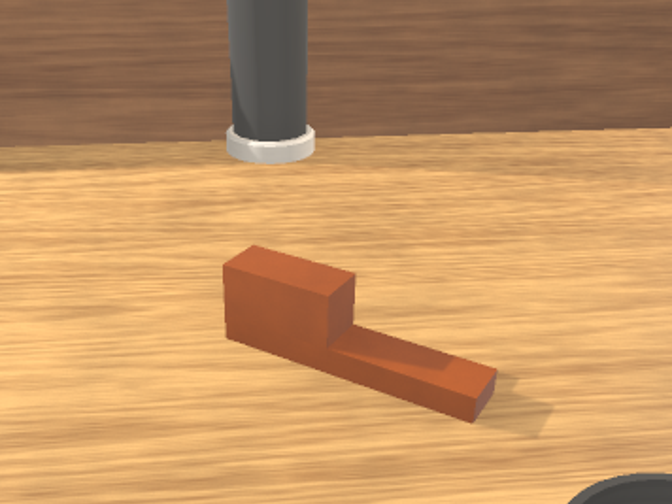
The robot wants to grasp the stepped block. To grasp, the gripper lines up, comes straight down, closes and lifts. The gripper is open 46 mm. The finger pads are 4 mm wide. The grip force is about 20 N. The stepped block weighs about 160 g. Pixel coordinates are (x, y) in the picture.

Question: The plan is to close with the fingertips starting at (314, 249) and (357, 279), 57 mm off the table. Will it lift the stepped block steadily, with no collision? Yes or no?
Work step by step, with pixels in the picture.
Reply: Way in: clear.
Between the pads: nothing. They close 4 mm short of it.
Answer: No
